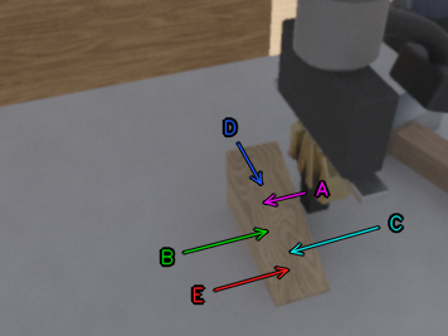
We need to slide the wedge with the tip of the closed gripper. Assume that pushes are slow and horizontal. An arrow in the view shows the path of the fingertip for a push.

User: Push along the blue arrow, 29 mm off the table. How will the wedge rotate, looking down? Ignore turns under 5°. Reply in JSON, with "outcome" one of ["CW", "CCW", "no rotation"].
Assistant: {"outcome": "no rotation"}
